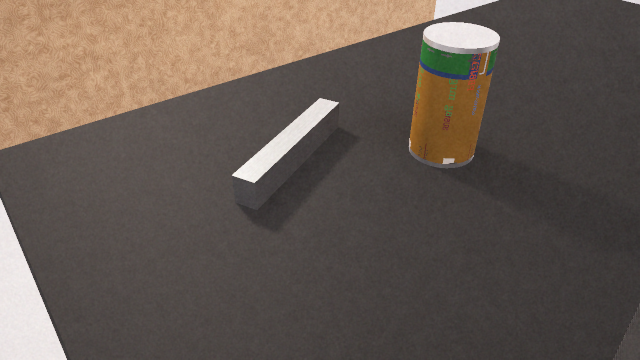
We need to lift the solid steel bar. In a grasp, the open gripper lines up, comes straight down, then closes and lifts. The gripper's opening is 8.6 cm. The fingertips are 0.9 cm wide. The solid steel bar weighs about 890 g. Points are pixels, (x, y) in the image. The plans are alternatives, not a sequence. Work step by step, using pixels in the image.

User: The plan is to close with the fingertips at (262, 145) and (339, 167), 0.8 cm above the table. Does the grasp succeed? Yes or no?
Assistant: Way in: clear.
The fingers overlap it by 2.2 cm from their tips.
Width at the pads: 2.3 cm
Once gripped, the pads press on it head-on.
Weight: about 890 g
Center of mass: (292, 147), 0.1 cm horizontally from the middle of where it's gripped
The pads can hold that.
Answer: Yes

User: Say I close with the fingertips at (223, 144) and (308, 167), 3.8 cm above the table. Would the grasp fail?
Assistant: Way in: clear.
Between the pads: nothing. They close 0.8 cm short of it.
Answer: Yes

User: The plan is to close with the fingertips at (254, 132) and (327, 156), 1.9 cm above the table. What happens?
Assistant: Way in: clear.
The fingers overlap it by 1.1 cm from their tips.
Width at the pads: 2.3 cm
Once gripped, the pads press on it head-on.
Weight: about 890 g
Center of mass: (292, 147), 0.1 cm horizontally from the middle of where it's gripped
The pads can hold that.
Answer: It's held firmly, and lifts cleanly.

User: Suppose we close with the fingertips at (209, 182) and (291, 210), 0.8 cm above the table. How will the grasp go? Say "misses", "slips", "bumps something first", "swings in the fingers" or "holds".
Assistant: Way in: clear.
The fingers overlap it by 2.2 cm from their tips.
Width at the pads: 2.2 cm
Once gripped, the pads press on it head-on.
Weight: about 890 g
Center of mass: (292, 147), 7.5 cm horizontally from the middle of where it's gripped
That's more twist than the pads can resist.
Answer: swings in the fingers

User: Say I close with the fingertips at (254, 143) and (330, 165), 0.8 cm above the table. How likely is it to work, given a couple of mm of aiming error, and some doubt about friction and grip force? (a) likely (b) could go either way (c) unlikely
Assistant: Way in: clear.
The fingers overlap it by 2.2 cm from their tips.
Width at the pads: 2.3 cm
Once gripped, the pads press on it head-on.
Weight: about 890 g
Center of mass: (292, 147), 0.0 cm horizontally from the middle of where it's gripped
The pads can hold that.
Answer: a
